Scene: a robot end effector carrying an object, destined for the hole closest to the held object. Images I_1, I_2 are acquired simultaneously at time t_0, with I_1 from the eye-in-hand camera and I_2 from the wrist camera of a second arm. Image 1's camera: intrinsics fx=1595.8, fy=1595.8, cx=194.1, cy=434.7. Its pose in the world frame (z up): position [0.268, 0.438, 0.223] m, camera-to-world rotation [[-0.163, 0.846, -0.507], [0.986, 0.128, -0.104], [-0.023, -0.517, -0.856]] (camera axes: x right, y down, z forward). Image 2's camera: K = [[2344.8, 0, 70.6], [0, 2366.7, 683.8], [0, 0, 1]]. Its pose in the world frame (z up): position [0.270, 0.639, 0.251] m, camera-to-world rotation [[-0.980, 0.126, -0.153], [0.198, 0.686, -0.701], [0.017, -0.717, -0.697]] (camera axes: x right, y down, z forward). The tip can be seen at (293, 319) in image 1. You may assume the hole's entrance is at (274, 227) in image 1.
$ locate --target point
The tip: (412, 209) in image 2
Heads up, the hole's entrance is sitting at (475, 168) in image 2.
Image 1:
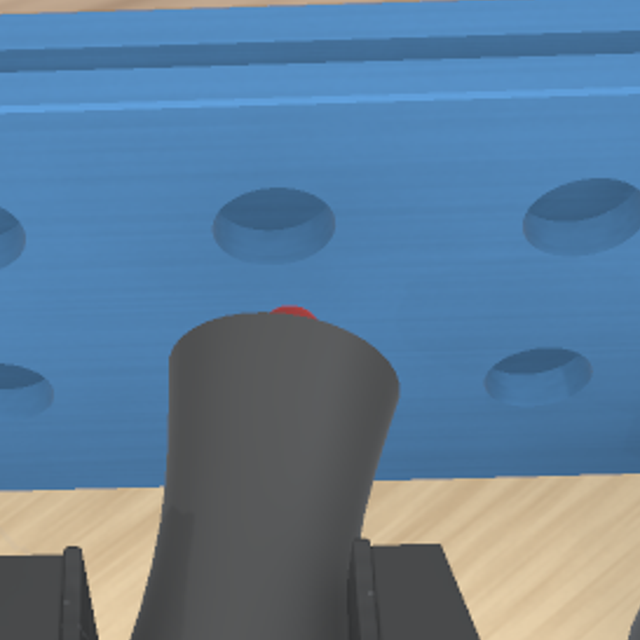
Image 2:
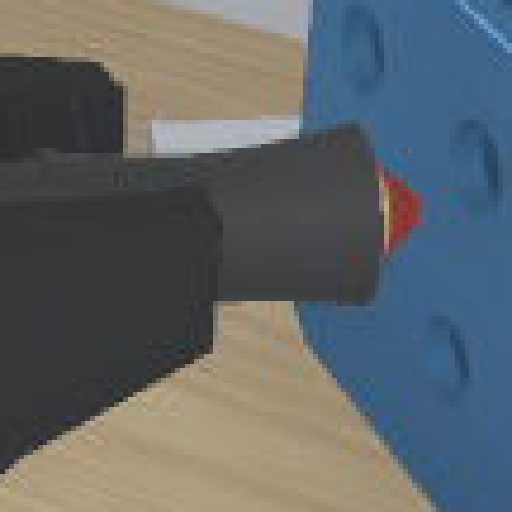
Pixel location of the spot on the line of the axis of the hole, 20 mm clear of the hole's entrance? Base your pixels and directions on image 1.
(284, 419)
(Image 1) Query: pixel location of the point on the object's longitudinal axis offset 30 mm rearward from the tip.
(243, 630)
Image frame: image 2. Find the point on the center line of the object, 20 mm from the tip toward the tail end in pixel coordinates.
(236, 226)
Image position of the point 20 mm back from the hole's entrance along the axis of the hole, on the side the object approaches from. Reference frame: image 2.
(313, 203)
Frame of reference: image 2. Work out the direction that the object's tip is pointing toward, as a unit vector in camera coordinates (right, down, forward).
[0.98, -0.12, 0.16]
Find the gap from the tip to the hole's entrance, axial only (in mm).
8.2 mm
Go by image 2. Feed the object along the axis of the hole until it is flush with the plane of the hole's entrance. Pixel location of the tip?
(478, 195)
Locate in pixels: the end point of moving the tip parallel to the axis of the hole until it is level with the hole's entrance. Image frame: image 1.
(288, 245)
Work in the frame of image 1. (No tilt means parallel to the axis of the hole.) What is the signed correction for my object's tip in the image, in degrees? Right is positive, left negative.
-10°
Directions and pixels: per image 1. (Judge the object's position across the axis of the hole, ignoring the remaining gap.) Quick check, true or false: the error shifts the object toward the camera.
False
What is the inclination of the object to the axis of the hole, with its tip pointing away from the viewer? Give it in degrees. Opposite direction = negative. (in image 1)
1
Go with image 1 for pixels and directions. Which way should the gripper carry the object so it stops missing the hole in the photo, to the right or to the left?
It should carry it to the left.
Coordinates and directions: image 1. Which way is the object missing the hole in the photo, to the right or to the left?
It's missing it to the right.
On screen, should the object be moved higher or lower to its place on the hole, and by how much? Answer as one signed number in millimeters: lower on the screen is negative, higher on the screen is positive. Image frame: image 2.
+2.9 mm
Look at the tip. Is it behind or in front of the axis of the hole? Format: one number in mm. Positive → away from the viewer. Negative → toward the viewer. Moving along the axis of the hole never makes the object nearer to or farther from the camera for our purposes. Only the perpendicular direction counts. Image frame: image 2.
0.4
